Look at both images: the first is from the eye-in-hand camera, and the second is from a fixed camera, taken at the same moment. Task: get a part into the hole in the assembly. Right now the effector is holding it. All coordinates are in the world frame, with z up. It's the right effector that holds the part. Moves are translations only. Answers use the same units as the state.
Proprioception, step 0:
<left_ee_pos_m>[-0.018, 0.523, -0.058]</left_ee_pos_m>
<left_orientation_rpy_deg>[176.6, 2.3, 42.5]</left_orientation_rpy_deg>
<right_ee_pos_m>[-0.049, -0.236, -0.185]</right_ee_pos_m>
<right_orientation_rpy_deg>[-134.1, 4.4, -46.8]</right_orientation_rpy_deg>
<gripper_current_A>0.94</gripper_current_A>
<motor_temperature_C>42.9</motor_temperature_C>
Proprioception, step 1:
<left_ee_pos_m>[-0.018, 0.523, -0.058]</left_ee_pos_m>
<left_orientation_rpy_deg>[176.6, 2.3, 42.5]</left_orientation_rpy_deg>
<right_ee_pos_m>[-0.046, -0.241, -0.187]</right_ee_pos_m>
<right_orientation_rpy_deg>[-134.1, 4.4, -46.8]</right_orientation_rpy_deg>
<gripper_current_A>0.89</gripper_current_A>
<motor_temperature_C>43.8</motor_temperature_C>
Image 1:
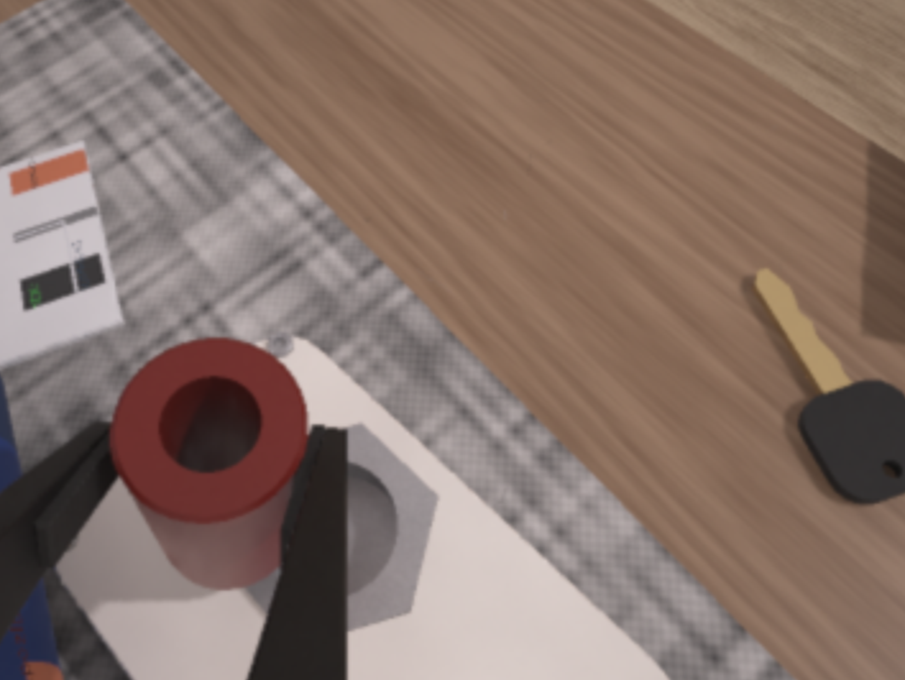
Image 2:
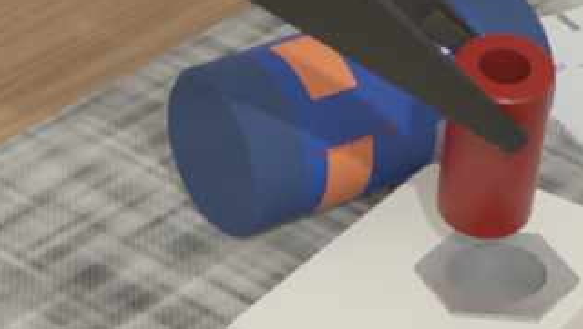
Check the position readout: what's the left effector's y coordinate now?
0.523 m
